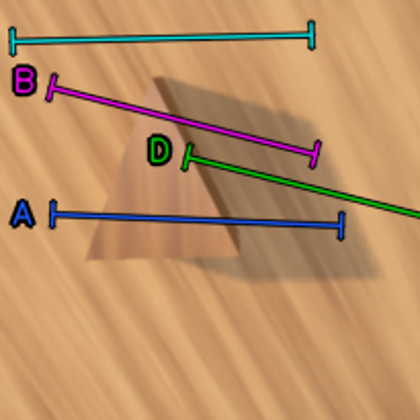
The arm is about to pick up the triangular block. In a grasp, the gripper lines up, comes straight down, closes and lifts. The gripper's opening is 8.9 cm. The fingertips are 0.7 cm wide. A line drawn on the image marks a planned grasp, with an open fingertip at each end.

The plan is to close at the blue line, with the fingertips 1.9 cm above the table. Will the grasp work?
Yes
